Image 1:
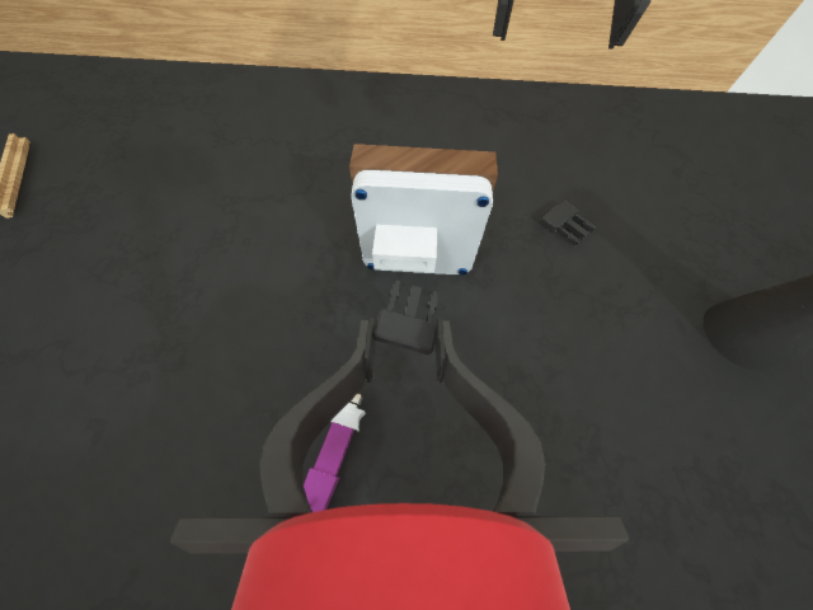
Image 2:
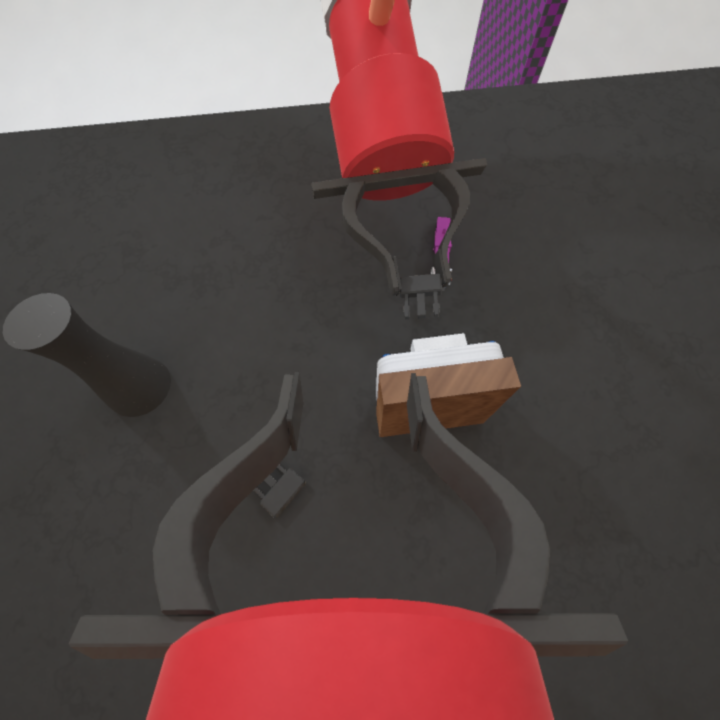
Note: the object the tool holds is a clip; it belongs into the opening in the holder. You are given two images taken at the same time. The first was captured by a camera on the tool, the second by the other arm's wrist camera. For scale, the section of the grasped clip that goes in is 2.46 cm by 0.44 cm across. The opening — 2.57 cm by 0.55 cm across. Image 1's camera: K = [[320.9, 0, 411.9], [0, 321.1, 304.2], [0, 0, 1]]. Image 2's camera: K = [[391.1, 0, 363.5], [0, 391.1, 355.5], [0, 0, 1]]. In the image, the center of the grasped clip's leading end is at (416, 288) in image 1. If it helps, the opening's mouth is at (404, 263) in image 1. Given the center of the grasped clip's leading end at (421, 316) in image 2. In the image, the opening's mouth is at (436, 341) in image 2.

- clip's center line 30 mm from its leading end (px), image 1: (402, 342)
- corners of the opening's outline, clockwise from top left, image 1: (380, 259), (428, 261), (427, 267), (380, 265)
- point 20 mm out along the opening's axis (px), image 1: (401, 295)
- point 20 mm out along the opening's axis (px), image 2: (430, 315)
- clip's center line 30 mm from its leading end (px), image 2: (420, 279)
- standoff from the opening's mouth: 17 mm
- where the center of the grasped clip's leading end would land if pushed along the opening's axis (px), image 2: (426, 340)
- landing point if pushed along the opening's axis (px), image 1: (417, 260)
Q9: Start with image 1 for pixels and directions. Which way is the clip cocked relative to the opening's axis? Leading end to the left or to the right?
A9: right
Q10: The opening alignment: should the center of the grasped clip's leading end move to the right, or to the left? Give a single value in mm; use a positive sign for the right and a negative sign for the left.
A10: -7
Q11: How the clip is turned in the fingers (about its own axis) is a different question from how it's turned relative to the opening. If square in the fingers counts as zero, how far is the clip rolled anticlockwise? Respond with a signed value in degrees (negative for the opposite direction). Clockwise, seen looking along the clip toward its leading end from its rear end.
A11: -10
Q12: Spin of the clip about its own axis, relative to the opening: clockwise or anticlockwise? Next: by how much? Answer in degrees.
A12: clockwise, 10°
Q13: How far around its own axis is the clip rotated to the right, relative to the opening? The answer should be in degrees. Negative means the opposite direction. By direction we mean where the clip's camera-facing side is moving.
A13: 10
